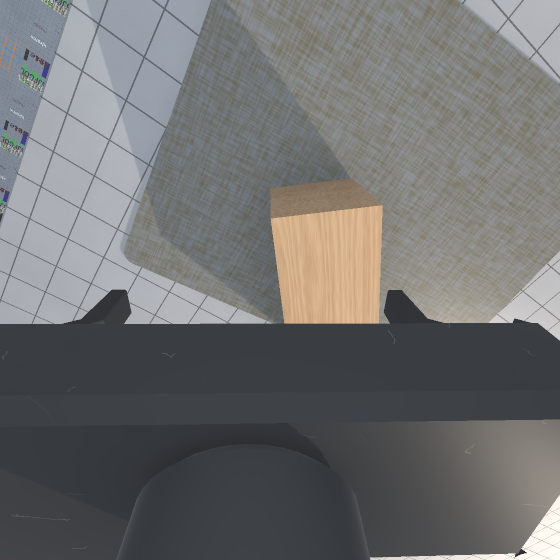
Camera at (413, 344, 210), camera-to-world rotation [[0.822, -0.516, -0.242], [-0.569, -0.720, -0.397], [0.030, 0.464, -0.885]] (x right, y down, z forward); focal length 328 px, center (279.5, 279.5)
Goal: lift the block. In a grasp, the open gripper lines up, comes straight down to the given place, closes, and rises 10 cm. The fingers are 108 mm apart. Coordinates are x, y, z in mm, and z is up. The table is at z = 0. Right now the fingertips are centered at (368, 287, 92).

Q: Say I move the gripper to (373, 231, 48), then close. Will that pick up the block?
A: Yes.

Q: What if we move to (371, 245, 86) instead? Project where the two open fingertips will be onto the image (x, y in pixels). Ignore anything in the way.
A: (204, 353) and (424, 352)

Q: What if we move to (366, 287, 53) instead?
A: (154, 265) and (358, 265)

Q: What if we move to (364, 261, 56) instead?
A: (184, 304) and (379, 304)

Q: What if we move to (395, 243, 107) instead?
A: (243, 363) and (502, 362)

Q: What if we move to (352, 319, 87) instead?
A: (47, 261) and (314, 262)

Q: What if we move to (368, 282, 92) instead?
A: (138, 310) and (390, 309)

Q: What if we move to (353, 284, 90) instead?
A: (113, 322) and (358, 321)
